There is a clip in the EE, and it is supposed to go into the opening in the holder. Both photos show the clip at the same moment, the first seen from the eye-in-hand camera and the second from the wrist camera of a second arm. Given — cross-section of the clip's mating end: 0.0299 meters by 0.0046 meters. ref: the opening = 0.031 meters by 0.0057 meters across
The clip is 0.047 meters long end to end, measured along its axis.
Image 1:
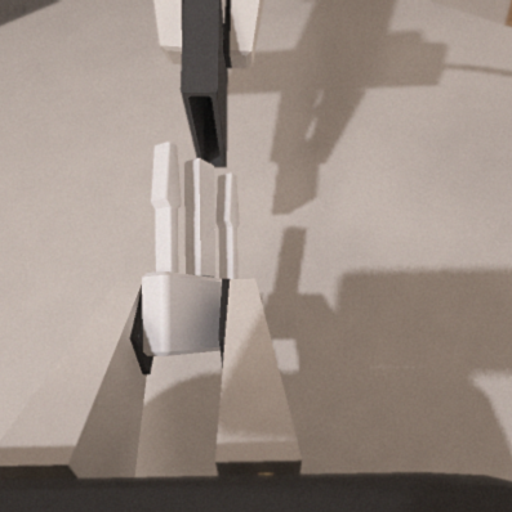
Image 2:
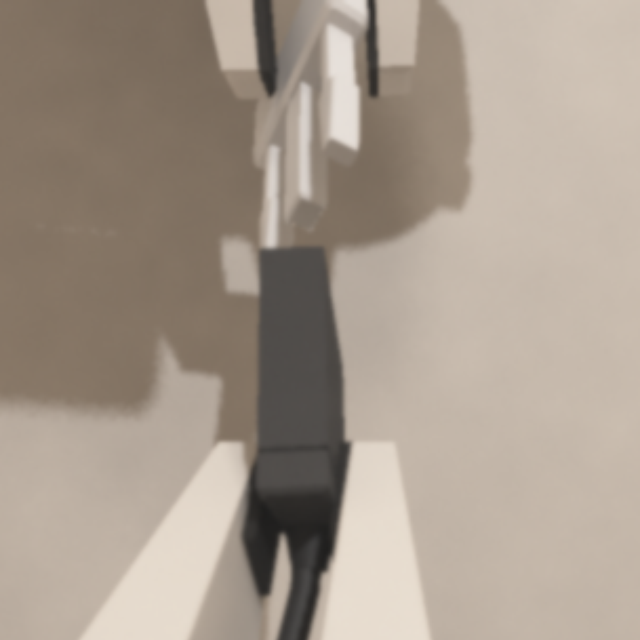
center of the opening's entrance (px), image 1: (206, 135)
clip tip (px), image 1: (199, 162)
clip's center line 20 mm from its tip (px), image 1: (200, 242)
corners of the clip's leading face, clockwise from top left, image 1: (153, 146), (168, 141), (237, 175), (223, 179)
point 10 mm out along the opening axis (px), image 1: (206, 168)
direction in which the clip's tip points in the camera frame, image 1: [-0.02, -1.00, 0.04]
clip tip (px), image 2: (305, 214)
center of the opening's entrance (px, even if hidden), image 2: (307, 314)
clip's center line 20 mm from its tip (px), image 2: (306, 133)
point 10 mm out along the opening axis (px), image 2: (306, 261)
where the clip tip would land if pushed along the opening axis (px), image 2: (306, 285)
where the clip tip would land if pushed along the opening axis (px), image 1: (200, 117)

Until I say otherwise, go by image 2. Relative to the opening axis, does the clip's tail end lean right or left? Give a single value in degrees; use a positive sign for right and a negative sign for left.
+0.5

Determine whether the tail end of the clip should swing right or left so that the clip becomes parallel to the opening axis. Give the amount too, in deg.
0.5 degrees left

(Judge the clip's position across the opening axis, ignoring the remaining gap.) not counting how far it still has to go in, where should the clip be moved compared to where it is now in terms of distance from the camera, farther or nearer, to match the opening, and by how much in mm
farther, 7.7 mm

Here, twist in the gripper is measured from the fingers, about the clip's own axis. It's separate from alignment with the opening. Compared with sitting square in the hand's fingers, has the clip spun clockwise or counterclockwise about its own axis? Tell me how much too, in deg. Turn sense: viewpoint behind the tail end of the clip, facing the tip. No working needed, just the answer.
31.2 degrees counterclockwise

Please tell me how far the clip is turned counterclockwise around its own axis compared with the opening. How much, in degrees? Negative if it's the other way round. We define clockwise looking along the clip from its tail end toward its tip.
+31.4

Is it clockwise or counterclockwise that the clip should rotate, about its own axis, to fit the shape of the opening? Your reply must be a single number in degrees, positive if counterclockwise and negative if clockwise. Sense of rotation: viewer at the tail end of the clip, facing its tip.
-31.4

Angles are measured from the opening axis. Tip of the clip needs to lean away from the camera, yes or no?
Yes

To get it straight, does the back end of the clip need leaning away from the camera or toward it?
Toward the camera

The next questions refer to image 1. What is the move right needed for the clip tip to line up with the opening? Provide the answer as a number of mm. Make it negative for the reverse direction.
+1.8
